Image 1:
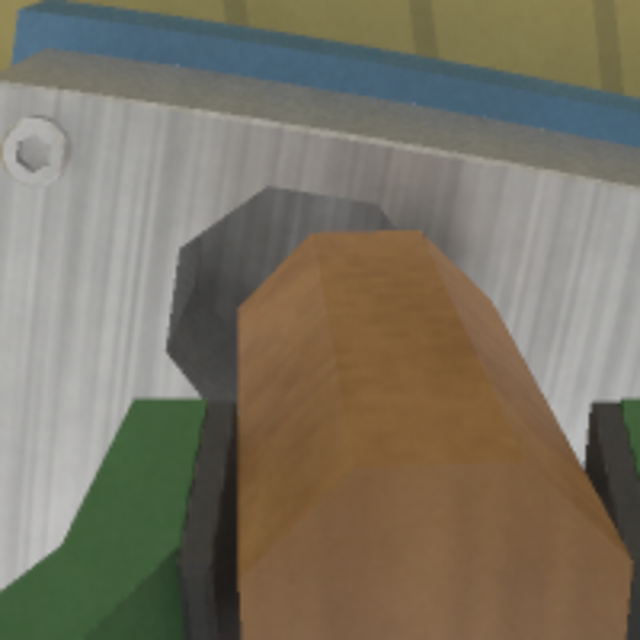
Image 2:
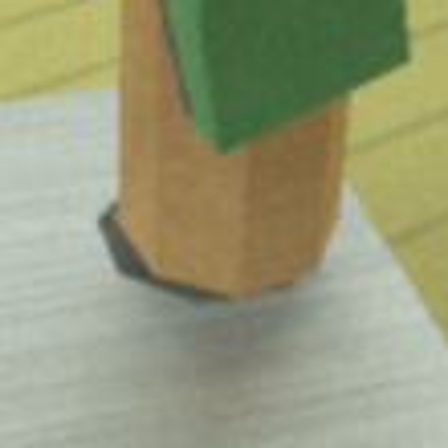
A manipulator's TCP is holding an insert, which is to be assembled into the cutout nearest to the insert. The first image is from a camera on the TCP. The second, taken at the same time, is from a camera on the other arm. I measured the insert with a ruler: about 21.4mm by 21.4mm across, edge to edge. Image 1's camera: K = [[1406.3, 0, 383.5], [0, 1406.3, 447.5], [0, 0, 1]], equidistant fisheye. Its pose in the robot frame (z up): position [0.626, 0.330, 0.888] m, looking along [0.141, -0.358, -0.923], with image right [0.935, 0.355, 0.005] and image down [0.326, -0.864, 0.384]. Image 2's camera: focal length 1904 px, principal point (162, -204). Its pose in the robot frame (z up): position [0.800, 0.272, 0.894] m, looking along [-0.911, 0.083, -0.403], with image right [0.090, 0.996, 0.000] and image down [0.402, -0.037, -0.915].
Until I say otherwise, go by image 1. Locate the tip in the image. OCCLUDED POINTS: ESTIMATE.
(366, 353)
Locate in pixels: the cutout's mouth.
(301, 321)
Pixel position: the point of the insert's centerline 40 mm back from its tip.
(422, 580)
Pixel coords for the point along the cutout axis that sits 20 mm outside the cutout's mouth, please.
(288, 401)
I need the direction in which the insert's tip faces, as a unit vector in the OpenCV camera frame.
[-0.09, -0.40, 0.91]
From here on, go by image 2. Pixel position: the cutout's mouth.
(211, 228)
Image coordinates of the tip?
(228, 217)
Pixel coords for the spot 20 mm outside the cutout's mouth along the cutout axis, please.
(213, 68)
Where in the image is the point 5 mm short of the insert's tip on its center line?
(230, 180)
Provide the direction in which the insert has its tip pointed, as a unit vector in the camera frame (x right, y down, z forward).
[-0.02, 0.88, 0.48]
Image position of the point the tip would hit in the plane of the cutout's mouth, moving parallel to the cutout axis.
(228, 261)
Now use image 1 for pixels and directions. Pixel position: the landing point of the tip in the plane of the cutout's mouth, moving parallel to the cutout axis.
(366, 333)
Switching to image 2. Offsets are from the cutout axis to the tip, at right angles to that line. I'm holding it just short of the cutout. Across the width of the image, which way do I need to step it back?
To the left.
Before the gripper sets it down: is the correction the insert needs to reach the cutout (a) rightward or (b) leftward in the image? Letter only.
b
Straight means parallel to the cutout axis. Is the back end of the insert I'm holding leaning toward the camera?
Yes.
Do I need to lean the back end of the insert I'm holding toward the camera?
No.
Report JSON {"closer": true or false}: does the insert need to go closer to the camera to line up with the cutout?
{"closer": false}
